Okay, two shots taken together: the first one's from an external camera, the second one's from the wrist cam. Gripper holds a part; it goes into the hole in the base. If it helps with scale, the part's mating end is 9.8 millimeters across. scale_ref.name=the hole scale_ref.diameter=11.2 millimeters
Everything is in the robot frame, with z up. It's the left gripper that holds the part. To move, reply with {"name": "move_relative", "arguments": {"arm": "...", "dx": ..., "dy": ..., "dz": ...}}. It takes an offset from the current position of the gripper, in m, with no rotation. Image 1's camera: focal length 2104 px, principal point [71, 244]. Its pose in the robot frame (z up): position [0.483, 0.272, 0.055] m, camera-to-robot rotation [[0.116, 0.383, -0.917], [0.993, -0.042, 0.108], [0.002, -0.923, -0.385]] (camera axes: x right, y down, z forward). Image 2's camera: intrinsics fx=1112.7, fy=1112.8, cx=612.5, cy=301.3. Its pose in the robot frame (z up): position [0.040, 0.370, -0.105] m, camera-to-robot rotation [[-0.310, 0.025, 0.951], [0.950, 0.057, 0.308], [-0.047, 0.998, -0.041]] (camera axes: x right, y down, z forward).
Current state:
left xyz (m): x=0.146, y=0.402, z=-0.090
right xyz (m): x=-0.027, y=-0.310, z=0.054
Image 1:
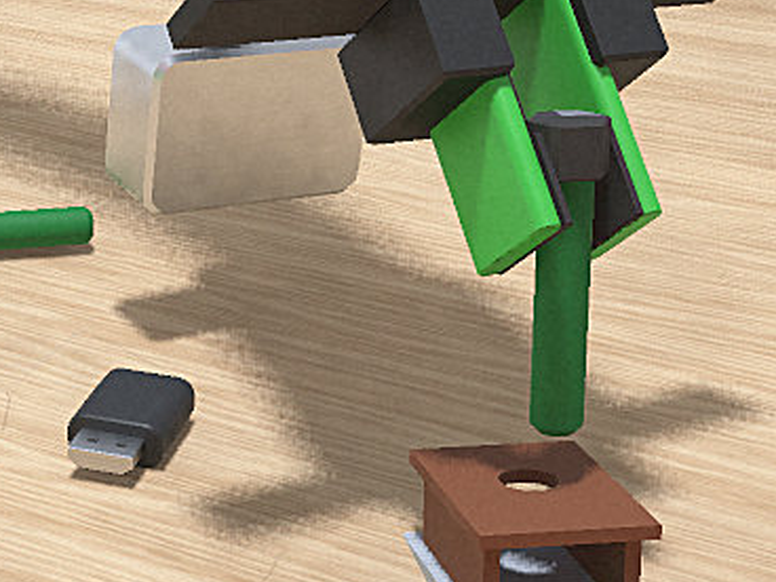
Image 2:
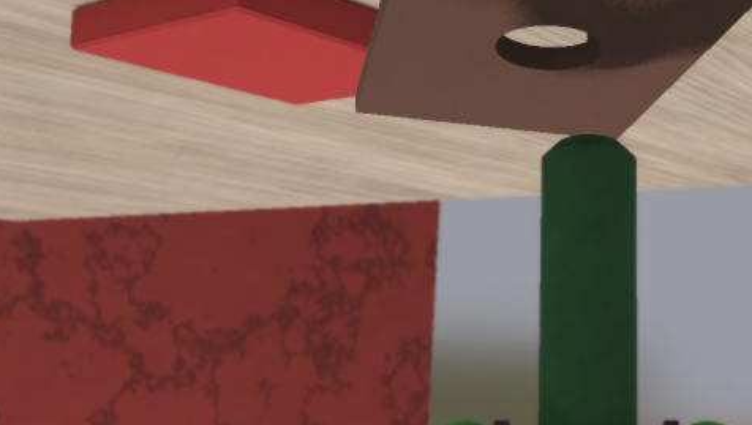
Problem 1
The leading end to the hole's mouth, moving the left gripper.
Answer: {"name": "move_relative", "arguments": {"arm": "left", "dx": 0.001, "dy": -0.005, "dz": -0.010}}
